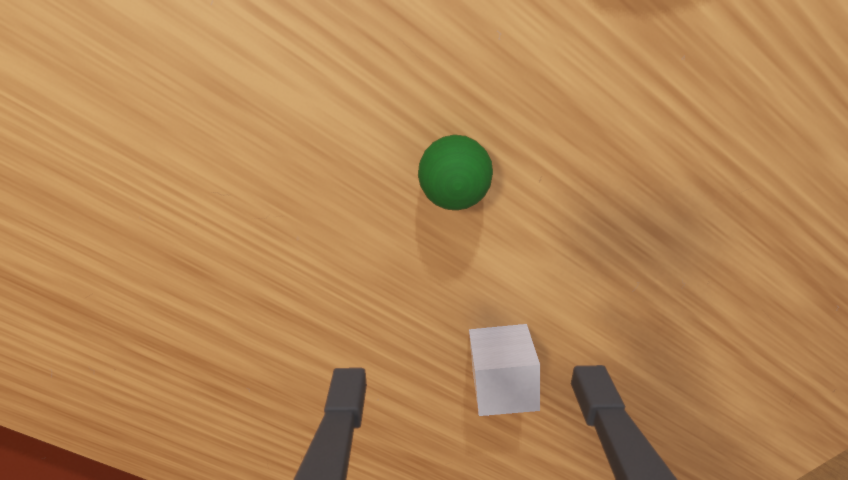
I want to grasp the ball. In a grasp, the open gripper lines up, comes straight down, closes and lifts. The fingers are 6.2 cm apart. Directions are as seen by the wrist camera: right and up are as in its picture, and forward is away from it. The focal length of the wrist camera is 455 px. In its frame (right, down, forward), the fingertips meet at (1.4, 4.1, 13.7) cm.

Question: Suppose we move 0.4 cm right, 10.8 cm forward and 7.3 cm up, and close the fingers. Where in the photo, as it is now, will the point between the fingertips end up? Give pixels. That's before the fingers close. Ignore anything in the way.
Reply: (456, 180)

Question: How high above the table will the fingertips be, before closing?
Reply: 1.7 cm

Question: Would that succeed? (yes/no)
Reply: yes

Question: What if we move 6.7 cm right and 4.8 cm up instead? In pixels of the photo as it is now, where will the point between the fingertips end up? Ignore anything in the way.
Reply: (689, 217)

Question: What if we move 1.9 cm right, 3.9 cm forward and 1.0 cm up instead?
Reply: (507, 319)

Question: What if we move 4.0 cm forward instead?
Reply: (459, 345)

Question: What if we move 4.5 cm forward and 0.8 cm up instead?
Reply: (457, 322)
